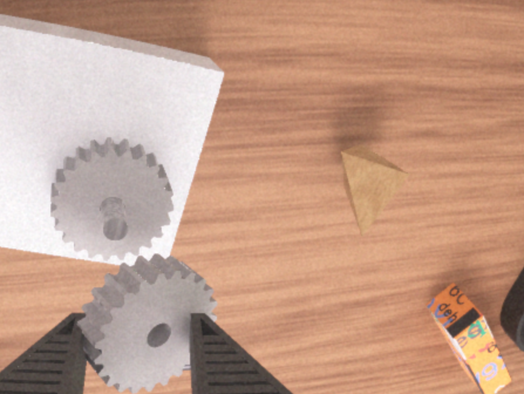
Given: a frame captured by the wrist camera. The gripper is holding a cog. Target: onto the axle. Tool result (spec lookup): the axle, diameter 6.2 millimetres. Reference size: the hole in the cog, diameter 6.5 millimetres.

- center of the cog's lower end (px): x=139, y=315
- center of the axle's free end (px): x=115, y=229
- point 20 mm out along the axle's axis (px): x=122, y=274
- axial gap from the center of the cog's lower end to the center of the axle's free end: 15 mm
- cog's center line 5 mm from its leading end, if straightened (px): x=141, y=328
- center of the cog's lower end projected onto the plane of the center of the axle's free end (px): x=132, y=280

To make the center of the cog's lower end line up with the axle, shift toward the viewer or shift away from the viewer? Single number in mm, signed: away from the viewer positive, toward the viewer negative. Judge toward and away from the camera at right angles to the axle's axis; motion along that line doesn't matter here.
-16

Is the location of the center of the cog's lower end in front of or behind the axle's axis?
behind

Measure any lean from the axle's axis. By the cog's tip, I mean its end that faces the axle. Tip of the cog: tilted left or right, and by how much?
Left by 24.1°

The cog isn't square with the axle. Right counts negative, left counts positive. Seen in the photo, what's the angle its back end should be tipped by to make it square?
24.1°
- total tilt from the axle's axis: 24.1°
